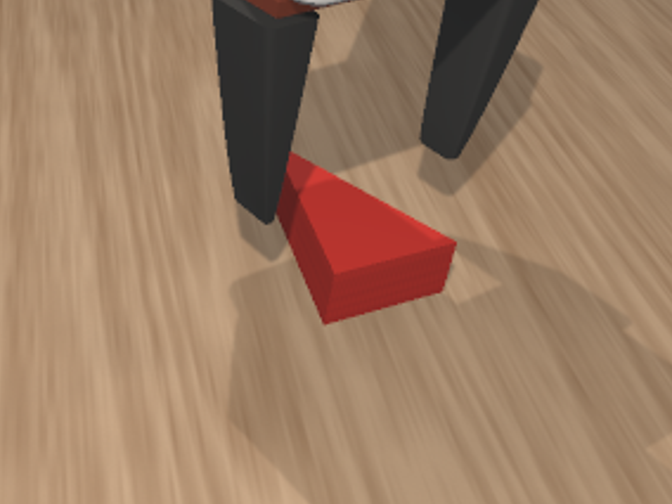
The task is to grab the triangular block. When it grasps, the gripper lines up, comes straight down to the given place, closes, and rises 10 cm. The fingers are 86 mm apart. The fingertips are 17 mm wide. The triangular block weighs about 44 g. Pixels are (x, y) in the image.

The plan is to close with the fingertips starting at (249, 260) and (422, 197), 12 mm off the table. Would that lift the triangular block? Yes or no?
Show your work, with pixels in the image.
Way in: clear.
The fingers overlap it by 10 mm from their tips.
Width at the pads: 36 mm
Once gripped, the pads press on it about 20° from head-on.
Weight: about 44 g
Center of mass: (346, 240), 6 mm horizontally from the middle of where it's gripped
The pads can hold that.
Answer: Yes
